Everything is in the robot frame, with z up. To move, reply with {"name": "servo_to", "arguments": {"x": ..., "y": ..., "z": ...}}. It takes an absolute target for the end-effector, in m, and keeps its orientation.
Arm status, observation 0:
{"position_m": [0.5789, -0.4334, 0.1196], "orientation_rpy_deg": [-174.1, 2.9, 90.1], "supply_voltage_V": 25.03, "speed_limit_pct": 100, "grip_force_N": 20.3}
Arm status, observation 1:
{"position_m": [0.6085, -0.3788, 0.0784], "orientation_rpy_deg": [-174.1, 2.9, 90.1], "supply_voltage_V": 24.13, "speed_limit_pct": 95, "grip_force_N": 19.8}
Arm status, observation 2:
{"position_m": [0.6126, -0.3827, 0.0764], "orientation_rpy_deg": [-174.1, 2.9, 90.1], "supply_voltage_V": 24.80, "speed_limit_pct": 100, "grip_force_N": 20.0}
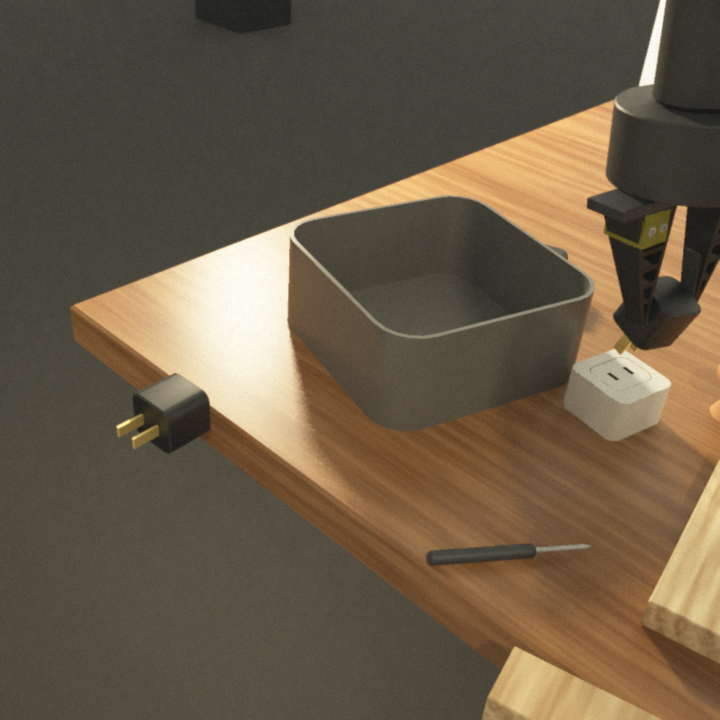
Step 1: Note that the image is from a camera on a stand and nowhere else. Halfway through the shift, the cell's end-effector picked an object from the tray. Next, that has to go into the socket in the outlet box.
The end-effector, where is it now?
[0.6126, -0.3827, 0.0764]
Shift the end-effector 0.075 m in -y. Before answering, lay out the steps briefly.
Now at [0.6126, -0.3827, 0.0764]
Move by [0.0000, -0.0750, 0.0000]
x: 0.6126 + 0.0000 = 0.6126
y: -0.3827 - 0.0750 = -0.4577
z: 0.0764 + 0.0000 = 0.0764
=> {"name": "servo_to", "arguments": {"x": 0.6126, "y": -0.4577, "z": 0.0764}}
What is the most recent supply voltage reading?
24.80 V
